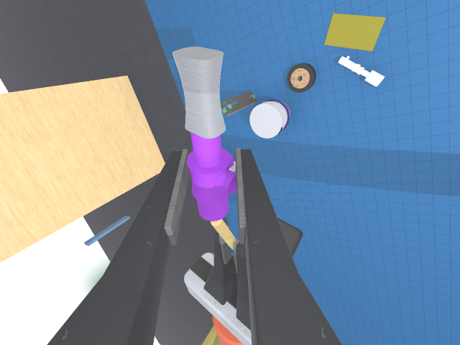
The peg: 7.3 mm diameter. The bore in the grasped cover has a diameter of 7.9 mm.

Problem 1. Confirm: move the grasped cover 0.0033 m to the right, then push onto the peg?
Not yet. That move goes the wrong way. Swing the grasped cover's tail end 13° to the left and 12° toward the bottom of the picture, pivoting on its leading end. Move the grasped cover 0.0033 m to the left. Then guide it straight on.

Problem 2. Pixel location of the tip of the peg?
(215, 219)

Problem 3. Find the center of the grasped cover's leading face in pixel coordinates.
(213, 209)

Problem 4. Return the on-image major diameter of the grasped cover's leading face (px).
30 px

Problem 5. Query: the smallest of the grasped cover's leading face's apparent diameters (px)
23 px

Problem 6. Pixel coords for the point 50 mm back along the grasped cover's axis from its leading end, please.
(205, 132)

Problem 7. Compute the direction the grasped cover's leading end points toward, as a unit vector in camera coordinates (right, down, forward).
[0.03, 0.74, 0.67]

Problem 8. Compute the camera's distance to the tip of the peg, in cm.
14.1 cm

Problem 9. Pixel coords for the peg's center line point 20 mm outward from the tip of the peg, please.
(204, 204)

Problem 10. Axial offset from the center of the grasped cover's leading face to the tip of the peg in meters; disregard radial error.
0.0137 m

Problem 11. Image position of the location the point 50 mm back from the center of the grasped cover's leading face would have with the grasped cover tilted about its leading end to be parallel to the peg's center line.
(174, 152)

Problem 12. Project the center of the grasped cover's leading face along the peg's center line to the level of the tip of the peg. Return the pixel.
(220, 219)
